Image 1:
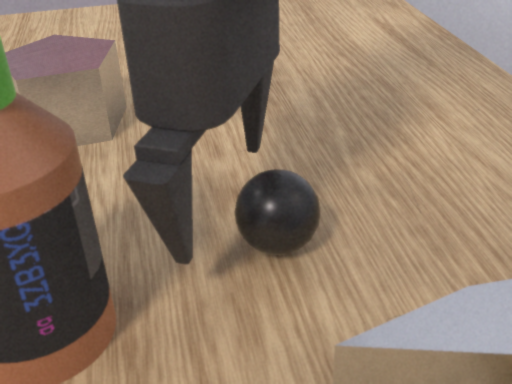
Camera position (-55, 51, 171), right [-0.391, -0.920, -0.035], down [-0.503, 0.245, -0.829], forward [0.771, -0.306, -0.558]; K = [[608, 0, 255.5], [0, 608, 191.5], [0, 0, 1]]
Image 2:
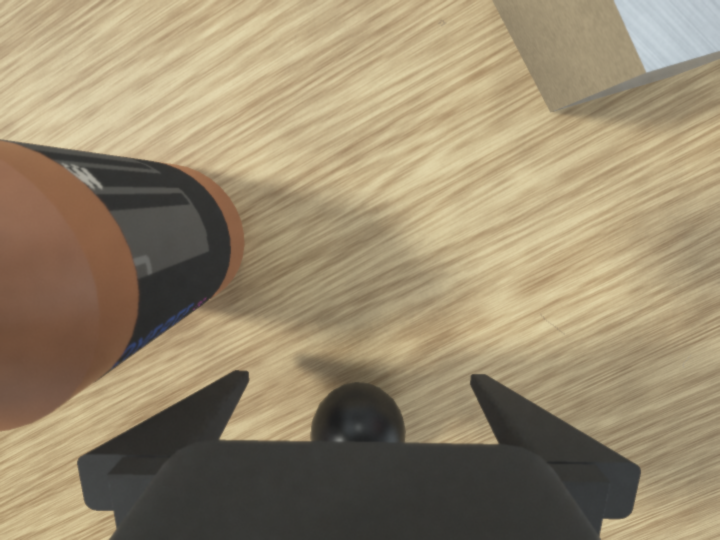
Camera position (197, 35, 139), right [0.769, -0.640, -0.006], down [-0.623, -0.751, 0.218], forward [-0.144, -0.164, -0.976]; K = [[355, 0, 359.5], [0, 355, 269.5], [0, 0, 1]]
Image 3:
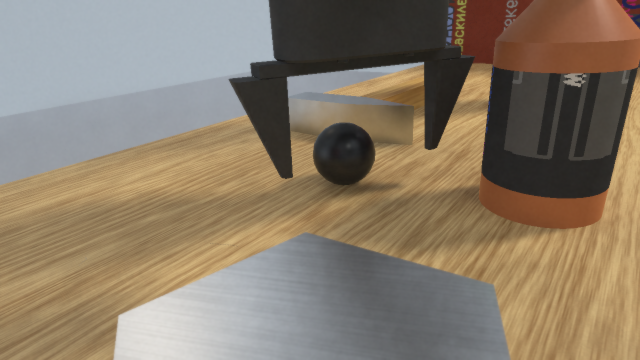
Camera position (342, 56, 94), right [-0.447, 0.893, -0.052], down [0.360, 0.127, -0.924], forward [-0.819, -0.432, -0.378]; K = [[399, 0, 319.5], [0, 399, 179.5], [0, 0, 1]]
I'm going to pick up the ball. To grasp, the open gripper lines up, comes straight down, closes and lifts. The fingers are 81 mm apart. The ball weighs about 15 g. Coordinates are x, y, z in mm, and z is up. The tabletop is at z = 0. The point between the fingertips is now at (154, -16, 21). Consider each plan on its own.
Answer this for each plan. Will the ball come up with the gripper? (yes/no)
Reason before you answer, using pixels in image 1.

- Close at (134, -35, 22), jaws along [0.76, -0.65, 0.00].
Open fingertips: (251, 270) and (304, 160)
Their height above the table: 22 mm
Way in: clear.
The fingers overlap it by 14 mm from their tips.
Width at the pads: 35 mm
Once gripped, the pads press on it about 10° from head-on.
Weight: about 15 g
Center of mass: (277, 212), 2 mm horizontally from the middle of where it's gripped
The pads can hold that.
Answer: yes

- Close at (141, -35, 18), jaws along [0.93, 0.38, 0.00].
Open fingertips: (212, 174) and (349, 248)
Their height above the table: 18 mm
Way in: clear.
The fingers overlap it by 19 mm from their tips.
Width at the pads: 36 mm
Once gripped, the pads press on it head-on.
Weight: about 15 g
Center of mass: (277, 212), 2 mm horizontally from the middle of where it's gripped
The pads can hold that.
Answer: yes

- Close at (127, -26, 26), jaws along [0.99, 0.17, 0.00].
Open fingertips: (218, 171) and (330, 269)
Their height above the table: 26 mm
Way in: clear.
The fingers overlap it by 9 mm from their tips.
They meet a corner or a slope.
That's too steep for friction to hold.
Answer: no
